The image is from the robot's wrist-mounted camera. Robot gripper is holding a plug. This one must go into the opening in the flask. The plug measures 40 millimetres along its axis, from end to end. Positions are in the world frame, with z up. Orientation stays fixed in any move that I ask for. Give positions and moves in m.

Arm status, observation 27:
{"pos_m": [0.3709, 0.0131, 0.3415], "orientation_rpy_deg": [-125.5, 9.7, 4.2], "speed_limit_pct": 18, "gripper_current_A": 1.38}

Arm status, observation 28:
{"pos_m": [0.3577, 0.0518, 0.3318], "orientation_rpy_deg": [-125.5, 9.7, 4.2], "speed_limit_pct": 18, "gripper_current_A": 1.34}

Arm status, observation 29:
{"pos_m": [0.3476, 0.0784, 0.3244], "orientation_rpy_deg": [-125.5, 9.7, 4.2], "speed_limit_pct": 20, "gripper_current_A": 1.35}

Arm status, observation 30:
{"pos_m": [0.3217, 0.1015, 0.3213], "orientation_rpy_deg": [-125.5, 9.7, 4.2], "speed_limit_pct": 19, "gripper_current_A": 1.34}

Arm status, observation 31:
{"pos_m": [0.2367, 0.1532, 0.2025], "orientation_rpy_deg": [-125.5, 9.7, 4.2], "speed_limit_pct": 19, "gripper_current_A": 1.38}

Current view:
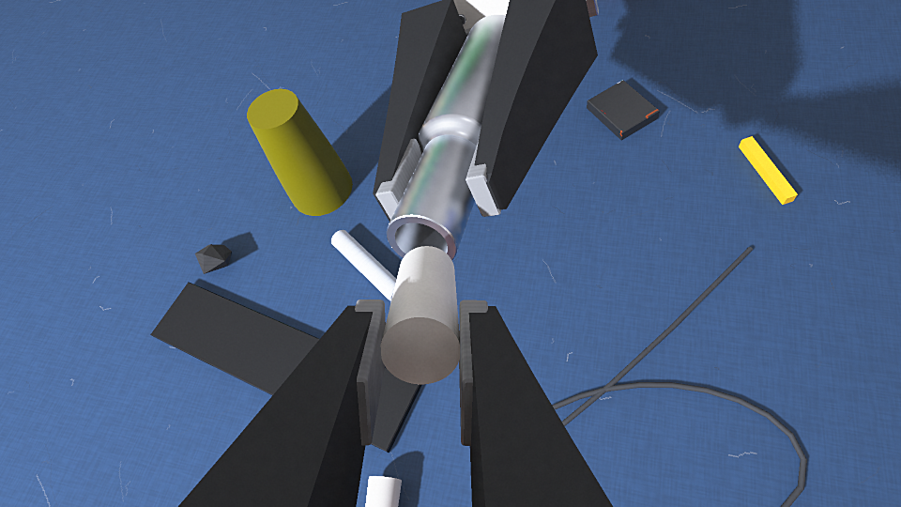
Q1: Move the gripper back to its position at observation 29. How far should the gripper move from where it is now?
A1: [0.1109, -0.0748, 0.1219]

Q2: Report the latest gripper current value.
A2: 1.38 A

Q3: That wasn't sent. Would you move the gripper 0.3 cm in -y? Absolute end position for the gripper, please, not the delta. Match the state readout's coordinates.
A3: [0.2367, 0.1502, 0.2025]
